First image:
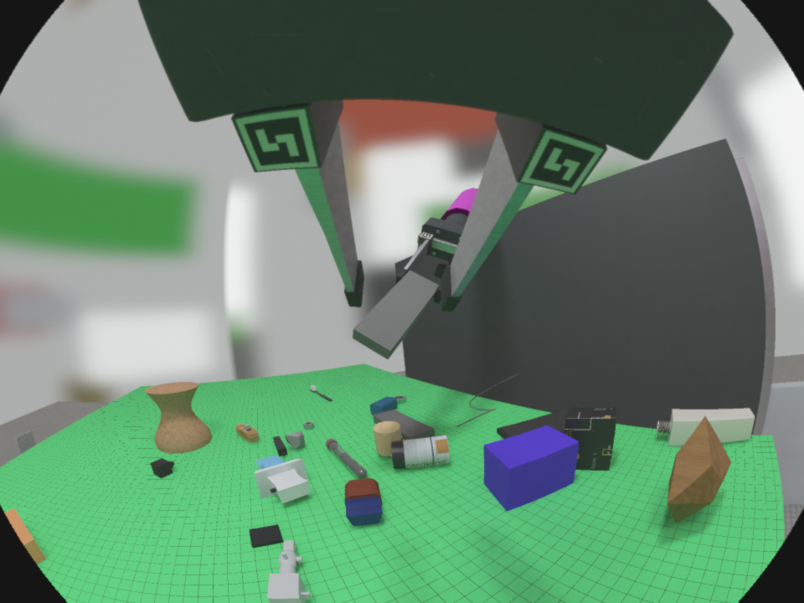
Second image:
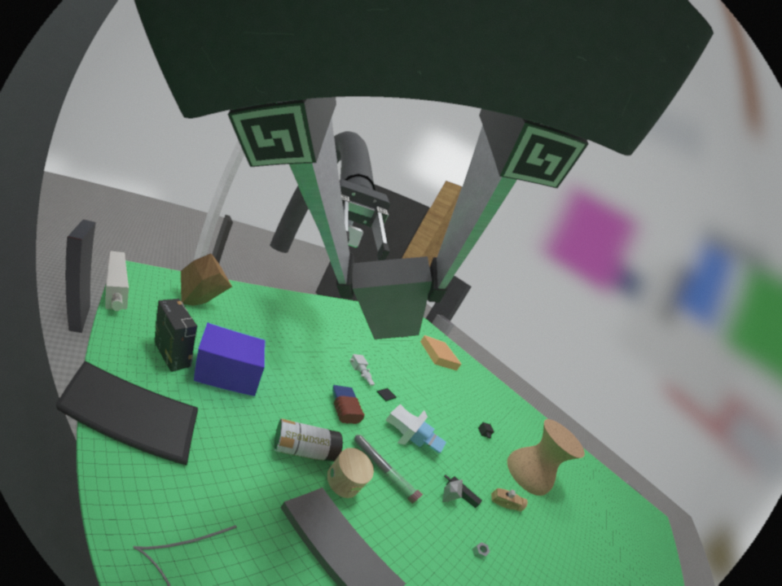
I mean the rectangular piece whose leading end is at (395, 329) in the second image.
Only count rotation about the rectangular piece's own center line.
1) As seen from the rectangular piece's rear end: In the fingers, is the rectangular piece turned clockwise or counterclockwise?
Counterclockwise

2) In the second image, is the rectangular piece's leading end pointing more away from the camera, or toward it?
Away

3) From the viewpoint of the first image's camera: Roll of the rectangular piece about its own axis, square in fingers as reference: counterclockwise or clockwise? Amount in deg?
Clockwise, 7 deg

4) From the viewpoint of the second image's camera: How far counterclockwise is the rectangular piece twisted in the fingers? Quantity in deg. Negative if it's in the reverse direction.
+7
